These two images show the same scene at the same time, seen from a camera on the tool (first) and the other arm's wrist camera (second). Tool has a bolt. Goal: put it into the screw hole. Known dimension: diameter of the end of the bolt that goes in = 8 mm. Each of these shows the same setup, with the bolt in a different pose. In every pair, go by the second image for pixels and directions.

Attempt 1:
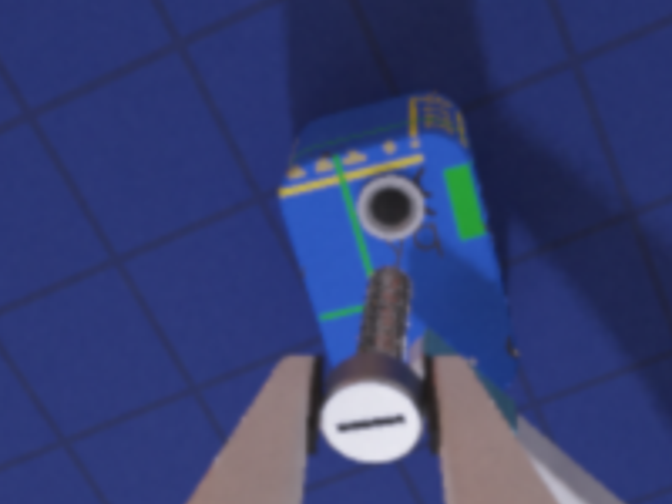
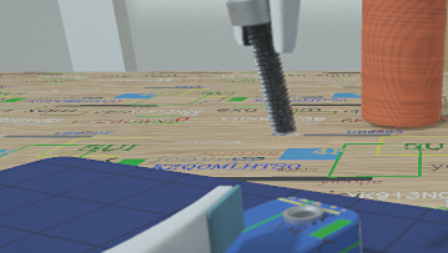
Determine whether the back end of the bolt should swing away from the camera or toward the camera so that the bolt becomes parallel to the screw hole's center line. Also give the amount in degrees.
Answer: 0°
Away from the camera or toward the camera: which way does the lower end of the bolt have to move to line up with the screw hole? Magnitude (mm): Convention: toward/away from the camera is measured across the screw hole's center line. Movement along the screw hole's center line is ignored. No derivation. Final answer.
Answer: 2.2 mm away

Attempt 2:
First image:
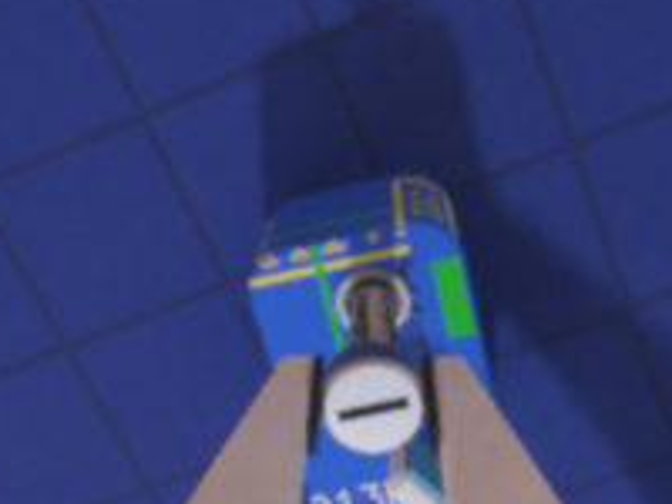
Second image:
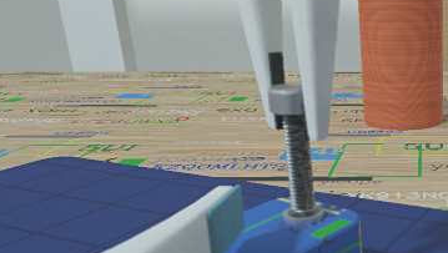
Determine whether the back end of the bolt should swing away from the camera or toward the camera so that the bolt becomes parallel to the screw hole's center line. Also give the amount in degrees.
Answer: 0°
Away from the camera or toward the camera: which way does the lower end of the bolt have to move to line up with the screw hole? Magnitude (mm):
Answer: 0.0 mm

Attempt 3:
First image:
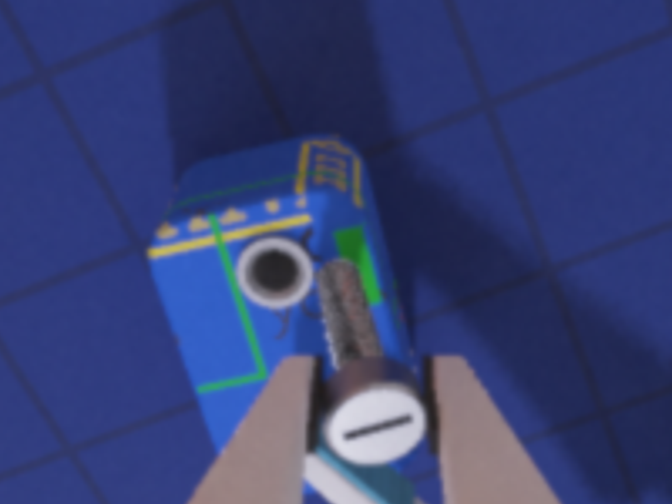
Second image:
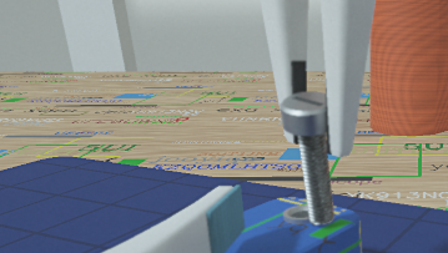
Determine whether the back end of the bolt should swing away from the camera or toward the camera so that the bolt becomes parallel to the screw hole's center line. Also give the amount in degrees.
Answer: 12° away
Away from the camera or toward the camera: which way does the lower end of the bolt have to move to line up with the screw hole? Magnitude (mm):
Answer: 9.5 mm away

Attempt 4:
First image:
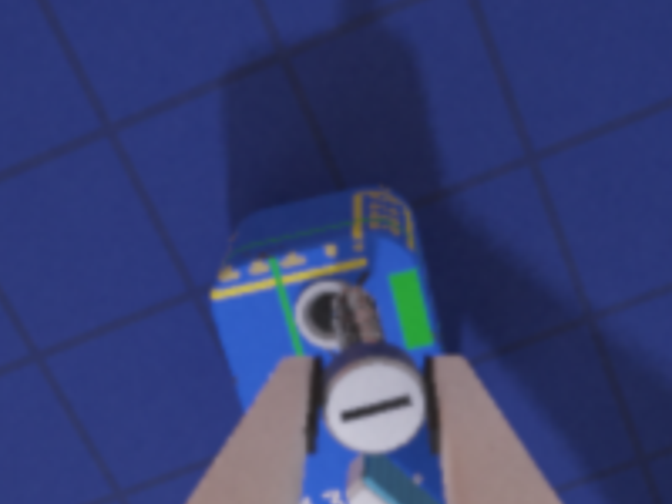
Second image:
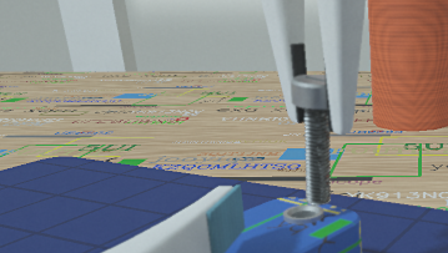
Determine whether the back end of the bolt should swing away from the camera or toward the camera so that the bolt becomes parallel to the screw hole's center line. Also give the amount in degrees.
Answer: 4° away
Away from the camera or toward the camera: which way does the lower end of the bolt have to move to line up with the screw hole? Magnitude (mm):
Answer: 1.8 mm away

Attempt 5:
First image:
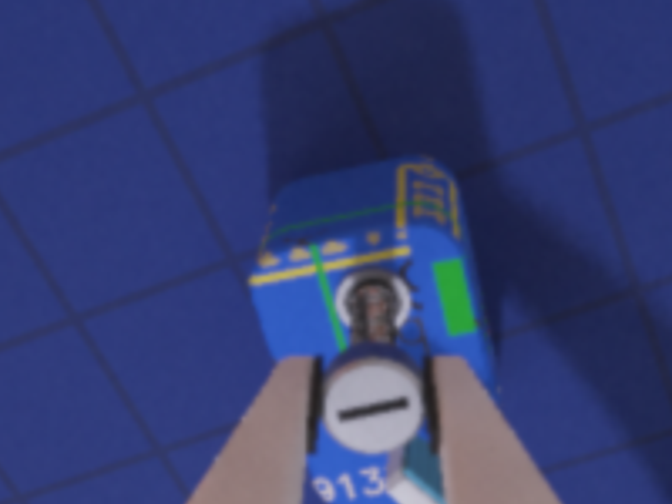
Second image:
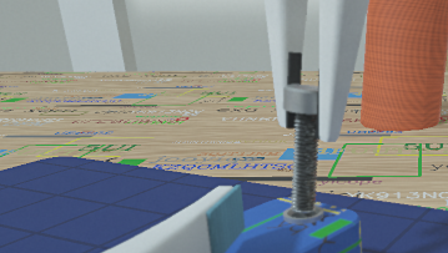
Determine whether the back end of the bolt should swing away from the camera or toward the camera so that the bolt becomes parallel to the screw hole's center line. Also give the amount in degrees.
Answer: 2° toward
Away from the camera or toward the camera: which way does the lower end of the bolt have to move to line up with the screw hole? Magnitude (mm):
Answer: 0.1 mm away

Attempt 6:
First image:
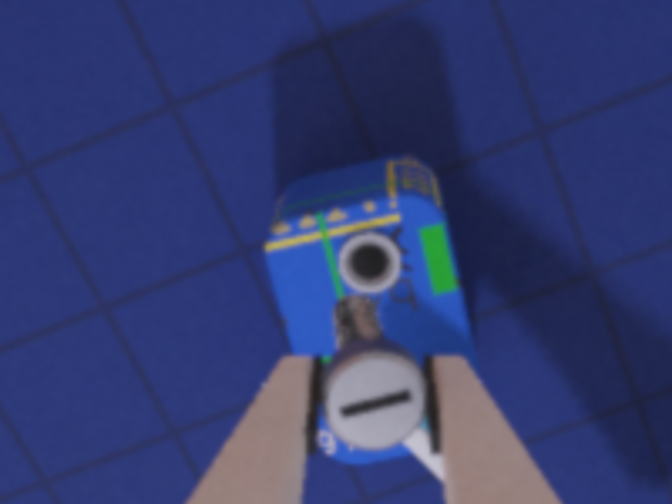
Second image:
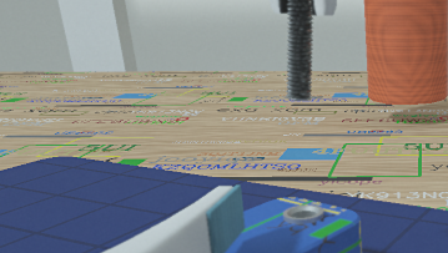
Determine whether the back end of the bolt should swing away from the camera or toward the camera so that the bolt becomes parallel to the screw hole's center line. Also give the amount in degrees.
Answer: 3° away
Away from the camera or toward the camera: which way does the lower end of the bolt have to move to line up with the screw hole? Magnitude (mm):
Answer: 4.2 mm toward
